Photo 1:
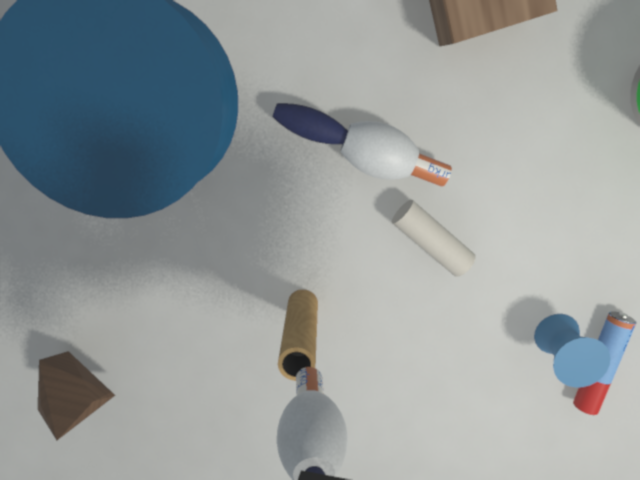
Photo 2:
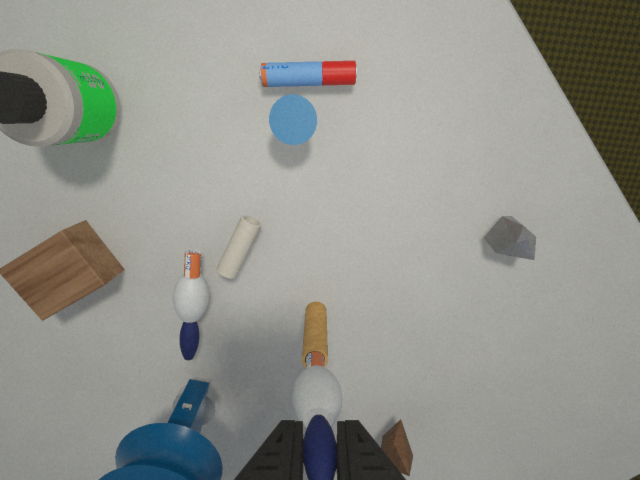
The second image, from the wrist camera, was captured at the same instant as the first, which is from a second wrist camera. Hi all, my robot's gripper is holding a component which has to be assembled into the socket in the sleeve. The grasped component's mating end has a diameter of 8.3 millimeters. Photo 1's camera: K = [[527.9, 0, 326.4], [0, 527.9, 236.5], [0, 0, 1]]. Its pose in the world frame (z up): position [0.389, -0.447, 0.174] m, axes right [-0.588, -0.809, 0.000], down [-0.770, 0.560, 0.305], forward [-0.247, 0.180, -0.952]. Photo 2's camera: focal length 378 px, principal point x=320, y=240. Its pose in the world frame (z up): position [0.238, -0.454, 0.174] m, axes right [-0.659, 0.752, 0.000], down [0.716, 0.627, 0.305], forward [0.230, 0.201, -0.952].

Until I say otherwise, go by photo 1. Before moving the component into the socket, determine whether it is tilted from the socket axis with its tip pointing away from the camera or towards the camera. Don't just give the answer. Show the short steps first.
If it were straight, the component would be seen about 33° from end-on
It's seen about 36° from end-on
Its rear end leans 36 - 33 = 3° away from the camera, so its tip points towards the camera
Answer: Towards
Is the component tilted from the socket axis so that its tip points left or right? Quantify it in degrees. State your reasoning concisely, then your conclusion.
Tip at x=309, y=377
30 mm back along its center line: x=312, y=446
If it were straight, that would be at x=305, y=441
The difference has a component of 7.6 px right
At about 3.81 px/mm, that's 7.6 / 3.81 = 2.0 mm
Its rear end leans asin(2.0 / 30) = 4° that way, so its tip points left
Answer: 4° left
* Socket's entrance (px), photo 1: x=296, y=364
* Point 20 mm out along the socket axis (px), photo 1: x=292, y=401
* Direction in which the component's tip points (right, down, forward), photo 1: [-0.06, -0.36, 0.93]
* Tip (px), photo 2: x=315, y=359
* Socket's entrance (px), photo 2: x=315, y=359
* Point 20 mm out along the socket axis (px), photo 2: x=314, y=388
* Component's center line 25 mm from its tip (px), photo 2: x=316, y=394
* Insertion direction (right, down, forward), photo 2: [0.00, -0.31, 0.95]
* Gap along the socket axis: 5.9 mm
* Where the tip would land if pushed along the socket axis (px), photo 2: x=315, y=351
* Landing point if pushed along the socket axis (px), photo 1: x=309, y=367
